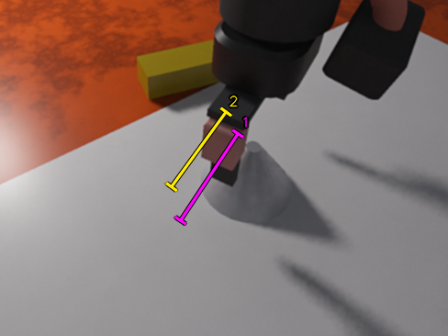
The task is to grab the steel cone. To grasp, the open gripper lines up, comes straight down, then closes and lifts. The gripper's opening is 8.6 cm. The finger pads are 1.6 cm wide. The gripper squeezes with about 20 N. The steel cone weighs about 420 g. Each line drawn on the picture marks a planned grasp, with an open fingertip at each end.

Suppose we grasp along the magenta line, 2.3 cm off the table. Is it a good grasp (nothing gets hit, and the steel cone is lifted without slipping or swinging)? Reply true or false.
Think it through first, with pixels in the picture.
Open fingertips: [180, 220] and [238, 133]
Way in: clear.
The fingers overlap it by 0.9 cm from their tips.
They only catch its edge, so the first finger pushes it aside.
Answer: false
